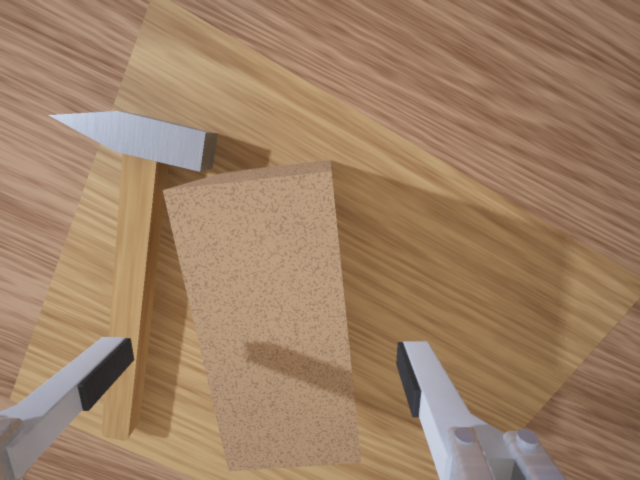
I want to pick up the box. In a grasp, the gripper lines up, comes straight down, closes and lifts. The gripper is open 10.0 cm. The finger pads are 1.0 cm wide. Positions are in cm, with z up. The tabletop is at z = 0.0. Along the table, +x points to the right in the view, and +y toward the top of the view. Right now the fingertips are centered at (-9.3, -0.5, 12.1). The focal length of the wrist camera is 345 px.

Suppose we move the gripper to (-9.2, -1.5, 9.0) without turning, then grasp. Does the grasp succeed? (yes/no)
yes

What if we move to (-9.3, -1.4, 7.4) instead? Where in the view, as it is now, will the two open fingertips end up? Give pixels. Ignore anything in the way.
(185, 312) and (378, 314)

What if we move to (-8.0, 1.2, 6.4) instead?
(211, 257) and (402, 259)

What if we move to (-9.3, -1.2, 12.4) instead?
(131, 369) and (396, 374)

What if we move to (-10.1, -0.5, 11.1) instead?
(128, 333) and (371, 337)

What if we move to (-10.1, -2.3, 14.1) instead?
(87, 429) and (381, 435)

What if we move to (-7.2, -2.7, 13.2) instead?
(181, 417) and (455, 423)
